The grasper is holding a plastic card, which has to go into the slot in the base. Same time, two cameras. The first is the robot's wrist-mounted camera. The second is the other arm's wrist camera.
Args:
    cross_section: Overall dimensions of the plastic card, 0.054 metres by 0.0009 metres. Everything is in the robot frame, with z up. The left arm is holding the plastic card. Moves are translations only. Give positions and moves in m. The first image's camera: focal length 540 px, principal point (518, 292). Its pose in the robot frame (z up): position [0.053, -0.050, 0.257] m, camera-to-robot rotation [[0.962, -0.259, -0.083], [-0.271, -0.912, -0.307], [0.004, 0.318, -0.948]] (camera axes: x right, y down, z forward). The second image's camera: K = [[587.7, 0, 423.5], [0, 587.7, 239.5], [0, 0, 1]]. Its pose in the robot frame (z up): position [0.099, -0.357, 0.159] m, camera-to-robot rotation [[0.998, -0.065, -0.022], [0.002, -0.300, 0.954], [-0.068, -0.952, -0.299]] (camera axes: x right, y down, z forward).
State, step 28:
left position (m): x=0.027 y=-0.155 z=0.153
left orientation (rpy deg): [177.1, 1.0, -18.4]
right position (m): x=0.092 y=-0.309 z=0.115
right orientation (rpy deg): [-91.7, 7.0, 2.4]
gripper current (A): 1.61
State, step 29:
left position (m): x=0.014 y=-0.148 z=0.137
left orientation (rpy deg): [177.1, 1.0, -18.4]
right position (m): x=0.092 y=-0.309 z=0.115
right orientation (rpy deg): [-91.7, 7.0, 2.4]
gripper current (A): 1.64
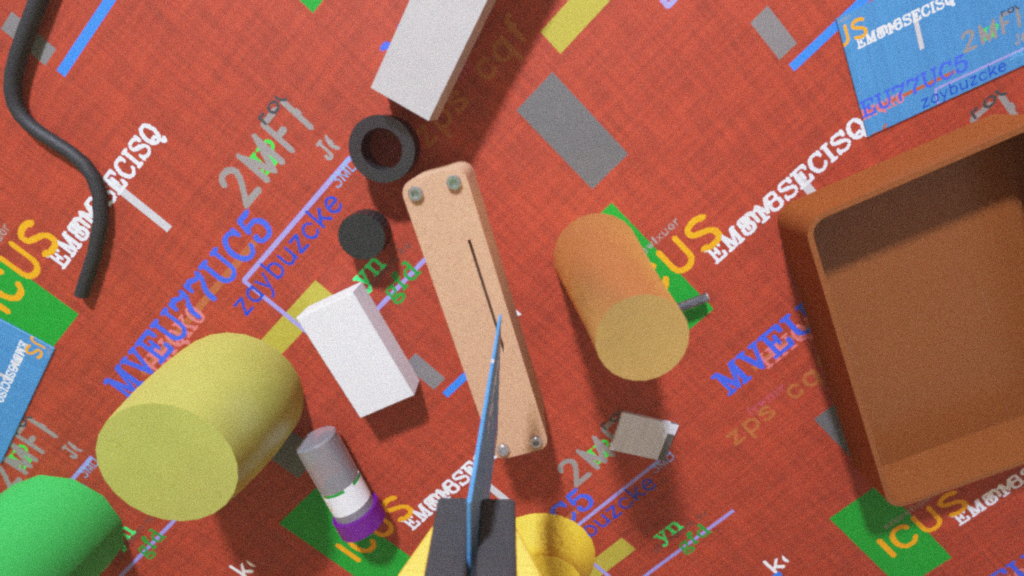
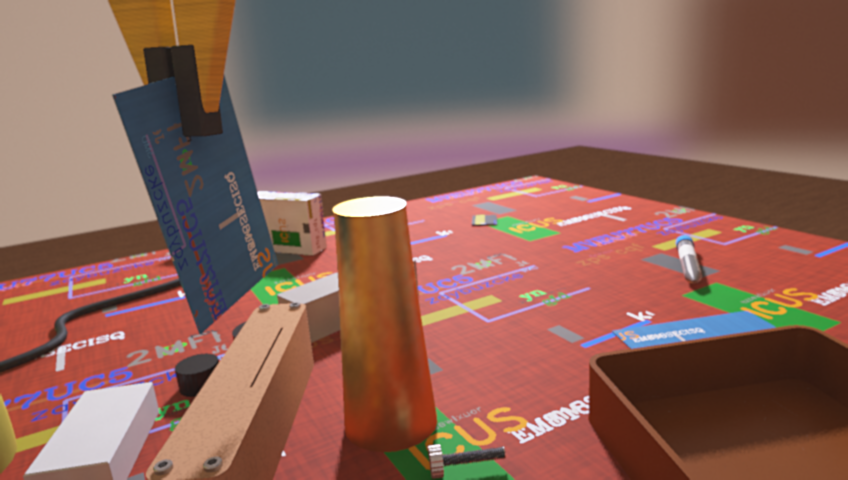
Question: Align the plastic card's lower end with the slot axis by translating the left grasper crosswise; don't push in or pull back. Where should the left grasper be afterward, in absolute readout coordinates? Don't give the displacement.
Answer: x=0.014 y=-0.128 z=0.137

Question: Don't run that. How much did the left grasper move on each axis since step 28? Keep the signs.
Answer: x=-0.013 y=0.007 z=-0.016

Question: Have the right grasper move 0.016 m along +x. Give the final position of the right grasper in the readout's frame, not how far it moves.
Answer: x=0.108 y=-0.309 z=0.115
